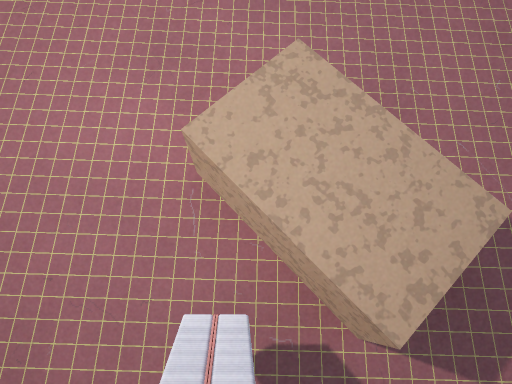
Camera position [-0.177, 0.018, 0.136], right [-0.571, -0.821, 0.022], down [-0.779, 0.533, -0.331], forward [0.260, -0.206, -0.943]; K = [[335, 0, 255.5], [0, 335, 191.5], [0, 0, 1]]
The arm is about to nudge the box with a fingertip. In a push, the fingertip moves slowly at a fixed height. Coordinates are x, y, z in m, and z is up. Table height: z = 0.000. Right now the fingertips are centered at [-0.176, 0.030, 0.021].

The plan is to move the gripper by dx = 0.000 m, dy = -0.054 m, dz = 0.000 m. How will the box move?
It slides, and turns counterclockwise by about 25° (seen from above).

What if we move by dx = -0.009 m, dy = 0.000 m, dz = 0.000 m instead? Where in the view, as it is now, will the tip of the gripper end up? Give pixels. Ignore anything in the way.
[232, 356]

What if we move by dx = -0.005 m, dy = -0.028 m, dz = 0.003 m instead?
[298, 289]

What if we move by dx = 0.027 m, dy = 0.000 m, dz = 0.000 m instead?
[173, 258]
